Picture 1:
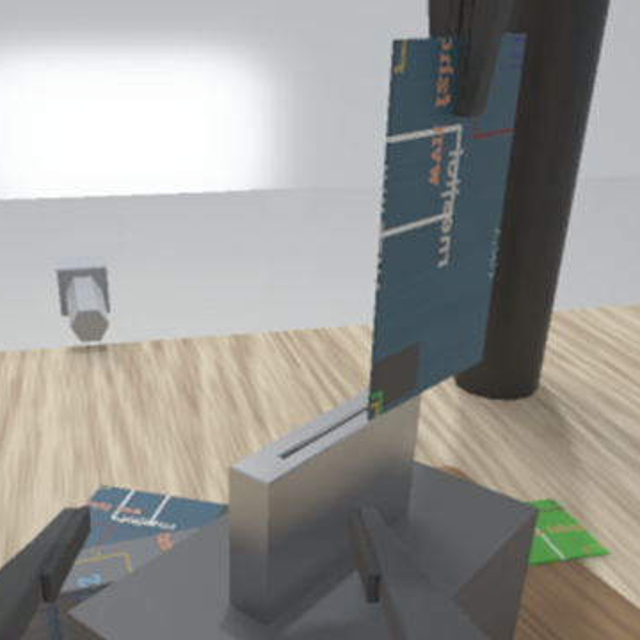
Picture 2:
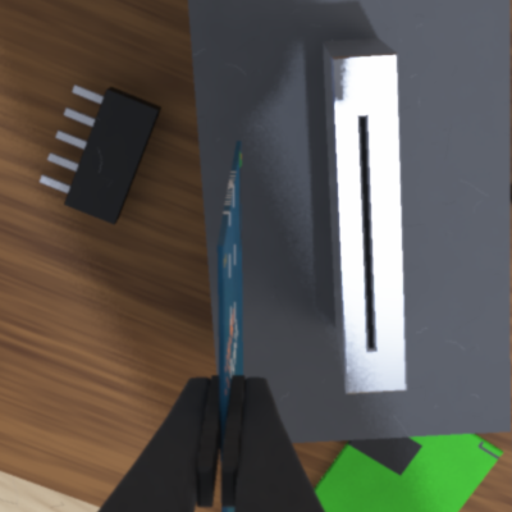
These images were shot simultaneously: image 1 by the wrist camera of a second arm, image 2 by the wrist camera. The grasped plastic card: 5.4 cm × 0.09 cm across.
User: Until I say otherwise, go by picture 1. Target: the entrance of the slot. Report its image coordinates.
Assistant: (338, 423)
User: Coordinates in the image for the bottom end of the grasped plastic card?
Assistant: (428, 388)
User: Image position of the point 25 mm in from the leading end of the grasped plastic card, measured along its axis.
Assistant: (438, 300)
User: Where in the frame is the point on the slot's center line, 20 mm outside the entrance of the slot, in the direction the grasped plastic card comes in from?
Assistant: (342, 362)
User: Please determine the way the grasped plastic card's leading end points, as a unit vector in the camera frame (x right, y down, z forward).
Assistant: [0.00, 0.89, 0.46]
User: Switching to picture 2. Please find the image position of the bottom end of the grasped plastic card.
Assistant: (240, 268)
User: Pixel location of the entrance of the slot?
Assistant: (367, 236)
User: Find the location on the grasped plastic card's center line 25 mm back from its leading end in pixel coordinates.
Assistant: (236, 304)
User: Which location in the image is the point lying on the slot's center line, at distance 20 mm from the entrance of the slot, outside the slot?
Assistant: (374, 260)
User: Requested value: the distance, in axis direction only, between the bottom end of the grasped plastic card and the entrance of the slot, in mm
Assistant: 20.3
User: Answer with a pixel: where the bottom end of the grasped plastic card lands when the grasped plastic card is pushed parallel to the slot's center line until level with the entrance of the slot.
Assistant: (243, 244)
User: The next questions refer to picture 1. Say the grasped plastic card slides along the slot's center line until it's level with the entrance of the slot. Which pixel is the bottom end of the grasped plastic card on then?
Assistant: (421, 453)
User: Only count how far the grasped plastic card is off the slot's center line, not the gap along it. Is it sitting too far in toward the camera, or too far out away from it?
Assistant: Too far in toward the camera
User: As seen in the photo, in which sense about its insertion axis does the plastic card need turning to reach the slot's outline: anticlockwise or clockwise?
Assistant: anticlockwise
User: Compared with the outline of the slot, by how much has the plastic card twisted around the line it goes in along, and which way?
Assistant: Clockwise, 3°.
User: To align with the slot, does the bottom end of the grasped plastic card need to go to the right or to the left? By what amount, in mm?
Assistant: 24.4 mm left
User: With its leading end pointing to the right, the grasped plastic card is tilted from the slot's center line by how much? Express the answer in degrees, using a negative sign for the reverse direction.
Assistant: 1
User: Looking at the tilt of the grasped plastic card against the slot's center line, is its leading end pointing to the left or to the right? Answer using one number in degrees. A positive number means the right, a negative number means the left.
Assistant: 1
